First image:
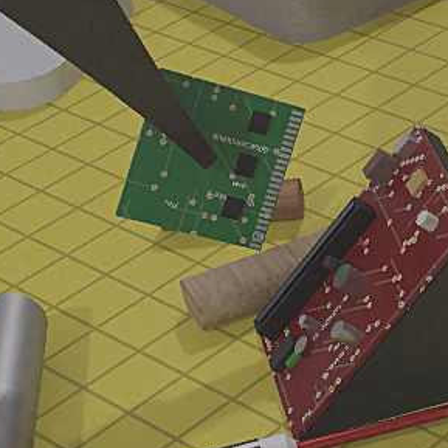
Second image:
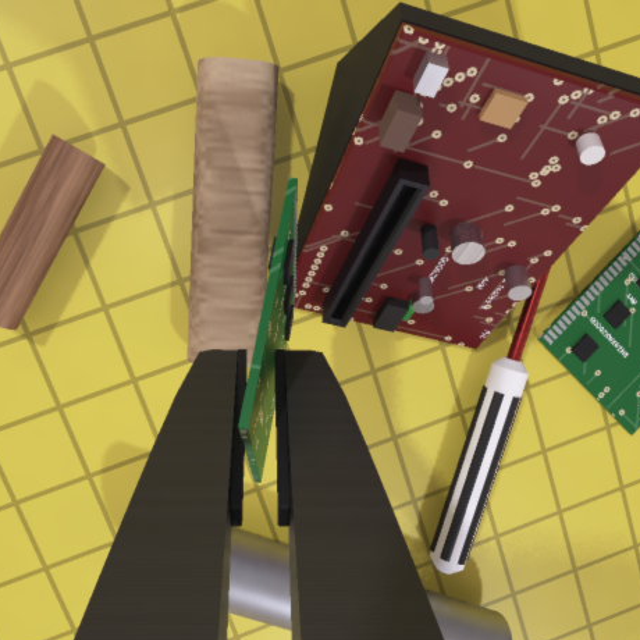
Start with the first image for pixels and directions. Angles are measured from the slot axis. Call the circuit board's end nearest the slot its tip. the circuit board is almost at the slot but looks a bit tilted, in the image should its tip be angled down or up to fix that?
its tip should be angled down.
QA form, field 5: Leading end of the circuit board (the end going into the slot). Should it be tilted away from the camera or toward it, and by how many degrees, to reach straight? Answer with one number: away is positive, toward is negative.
8°
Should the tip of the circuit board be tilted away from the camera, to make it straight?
Yes
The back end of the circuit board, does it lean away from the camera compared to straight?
Yes
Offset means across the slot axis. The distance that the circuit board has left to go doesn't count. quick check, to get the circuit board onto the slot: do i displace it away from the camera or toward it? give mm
toward the camera, 17 mm
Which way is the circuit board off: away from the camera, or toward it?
away
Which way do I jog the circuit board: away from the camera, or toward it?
toward
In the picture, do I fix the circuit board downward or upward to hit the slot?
Fix it downward in the picture.
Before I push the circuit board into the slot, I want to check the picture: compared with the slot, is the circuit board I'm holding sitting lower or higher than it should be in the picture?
higher
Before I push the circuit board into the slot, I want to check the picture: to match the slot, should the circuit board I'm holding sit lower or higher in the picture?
lower
